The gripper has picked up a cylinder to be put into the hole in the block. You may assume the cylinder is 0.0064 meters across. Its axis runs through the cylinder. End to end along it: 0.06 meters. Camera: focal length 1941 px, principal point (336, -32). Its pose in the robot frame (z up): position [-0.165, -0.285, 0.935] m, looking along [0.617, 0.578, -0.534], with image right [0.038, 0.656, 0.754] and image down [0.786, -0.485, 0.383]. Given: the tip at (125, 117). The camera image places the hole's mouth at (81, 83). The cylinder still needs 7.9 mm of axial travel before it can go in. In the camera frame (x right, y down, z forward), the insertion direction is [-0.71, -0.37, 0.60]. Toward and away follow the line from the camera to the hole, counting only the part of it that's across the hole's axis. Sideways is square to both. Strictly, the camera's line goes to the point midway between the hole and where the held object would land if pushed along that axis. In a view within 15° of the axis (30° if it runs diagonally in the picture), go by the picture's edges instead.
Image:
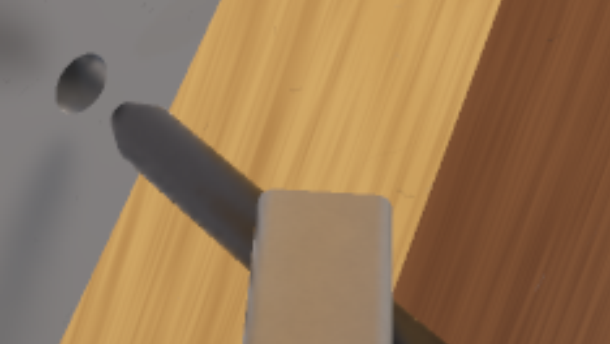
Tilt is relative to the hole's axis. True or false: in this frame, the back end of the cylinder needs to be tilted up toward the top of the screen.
True

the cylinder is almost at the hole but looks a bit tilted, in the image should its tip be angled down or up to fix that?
its tip should be angled down.

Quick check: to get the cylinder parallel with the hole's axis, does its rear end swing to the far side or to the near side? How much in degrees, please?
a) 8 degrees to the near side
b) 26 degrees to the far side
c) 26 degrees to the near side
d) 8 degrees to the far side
d

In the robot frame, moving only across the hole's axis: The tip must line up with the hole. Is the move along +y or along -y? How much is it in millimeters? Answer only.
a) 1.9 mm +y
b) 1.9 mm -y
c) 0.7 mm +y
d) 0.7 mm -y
c

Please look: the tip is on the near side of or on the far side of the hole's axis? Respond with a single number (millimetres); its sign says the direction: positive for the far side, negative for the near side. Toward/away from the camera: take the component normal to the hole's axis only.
-0.5

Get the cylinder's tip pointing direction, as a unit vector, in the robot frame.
[0.11, 0.21, -0.97]

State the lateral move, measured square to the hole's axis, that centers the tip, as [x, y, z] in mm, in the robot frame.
[0.1, 0.7, 0.0]

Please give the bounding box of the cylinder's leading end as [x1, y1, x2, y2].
[110, 101, 141, 133]

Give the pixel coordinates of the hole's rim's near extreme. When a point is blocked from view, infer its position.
(62, 71)

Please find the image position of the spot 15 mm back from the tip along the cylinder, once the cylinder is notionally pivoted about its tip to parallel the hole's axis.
(226, 181)

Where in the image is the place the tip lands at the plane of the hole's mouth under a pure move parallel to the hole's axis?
(76, 86)

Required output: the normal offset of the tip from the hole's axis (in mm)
0.7 mm
